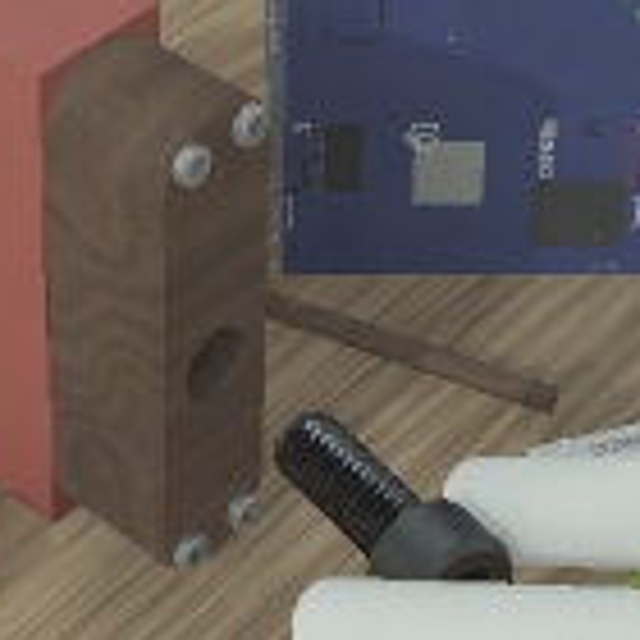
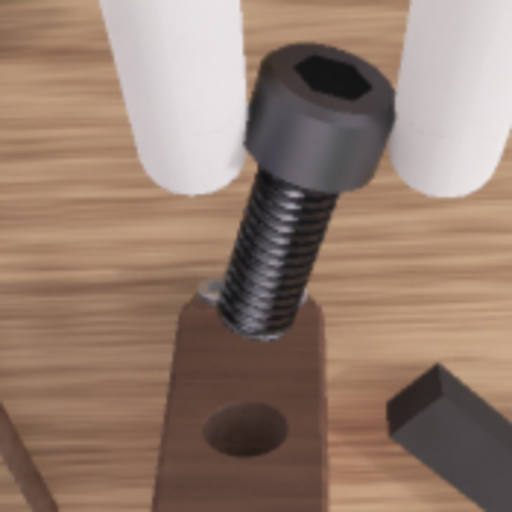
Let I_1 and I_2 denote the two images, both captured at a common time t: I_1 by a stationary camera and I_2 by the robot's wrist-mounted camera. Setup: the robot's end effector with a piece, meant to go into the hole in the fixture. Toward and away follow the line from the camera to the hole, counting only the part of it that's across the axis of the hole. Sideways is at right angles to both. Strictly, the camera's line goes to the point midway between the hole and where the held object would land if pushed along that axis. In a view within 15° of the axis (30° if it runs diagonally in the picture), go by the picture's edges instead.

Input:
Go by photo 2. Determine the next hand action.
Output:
Tilt the piece's rear end 14.9 degrees left and 5.8 degrees away from the camera, pivoting on its leading end. Move the piece 1.3 mm left and 1.9 mm towards the camera. Then guide it straight in.

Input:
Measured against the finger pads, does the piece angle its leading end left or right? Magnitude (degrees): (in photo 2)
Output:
left, 15.1 degrees
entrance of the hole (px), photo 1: x=215, y=364
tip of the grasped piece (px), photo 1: x=303, y=441
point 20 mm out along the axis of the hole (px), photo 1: x=332, y=440
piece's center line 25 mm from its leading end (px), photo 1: x=421, y=555
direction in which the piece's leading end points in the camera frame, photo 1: [-0.44, -0.38, 0.81]
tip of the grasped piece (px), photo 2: x=253, y=315
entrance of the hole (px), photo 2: x=245, y=428
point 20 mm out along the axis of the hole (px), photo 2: x=243, y=299
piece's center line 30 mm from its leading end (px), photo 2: x=323, y=107
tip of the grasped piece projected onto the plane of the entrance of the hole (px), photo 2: x=255, y=418
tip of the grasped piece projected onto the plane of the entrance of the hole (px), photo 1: x=208, y=379
